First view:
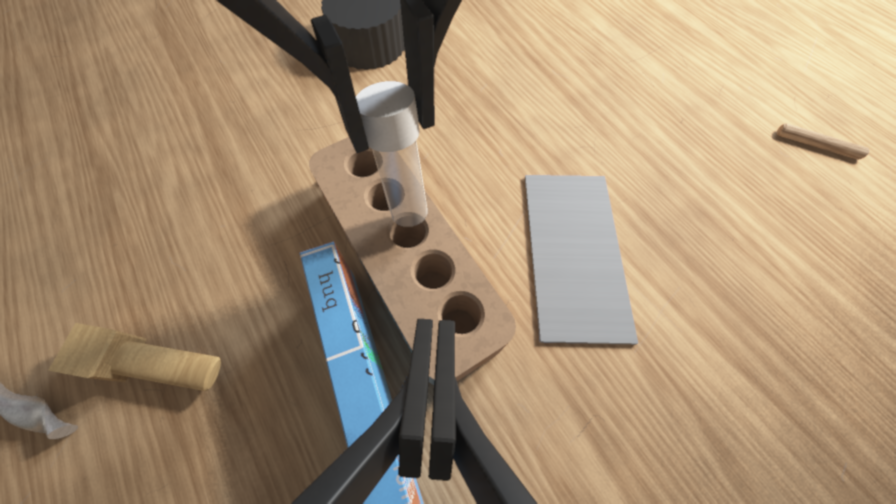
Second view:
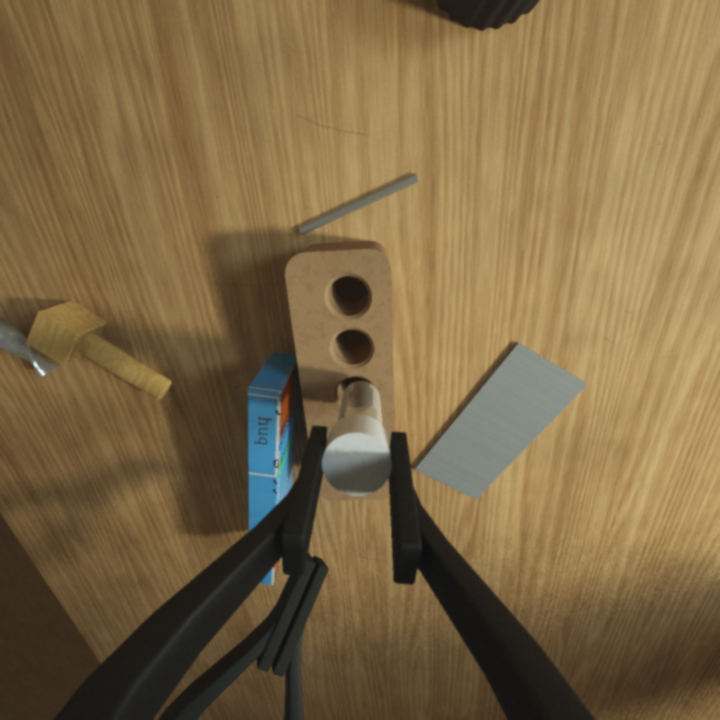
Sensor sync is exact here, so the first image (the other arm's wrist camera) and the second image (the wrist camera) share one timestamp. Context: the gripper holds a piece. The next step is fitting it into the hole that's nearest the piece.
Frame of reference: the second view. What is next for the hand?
Tilt the piece's tail end 11° away from the camera, pivoting on its leading end. Shift the piece 3.0 mm left and 3.2 mm away from the camera. Then slide it straight in.
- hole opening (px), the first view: (407, 230)
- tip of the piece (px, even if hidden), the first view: (409, 213)
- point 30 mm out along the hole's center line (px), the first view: (401, 195)
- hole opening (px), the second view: (355, 394)
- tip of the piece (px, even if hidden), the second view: (361, 398)
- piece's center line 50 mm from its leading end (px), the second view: (357, 451)
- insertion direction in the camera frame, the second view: [0.04, -0.41, 0.91]
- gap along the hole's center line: 8.6 mm
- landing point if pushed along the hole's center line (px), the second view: (361, 388)
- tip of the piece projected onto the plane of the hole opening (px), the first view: (410, 222)

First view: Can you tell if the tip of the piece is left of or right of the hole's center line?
right

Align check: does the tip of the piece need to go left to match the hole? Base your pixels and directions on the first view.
yes
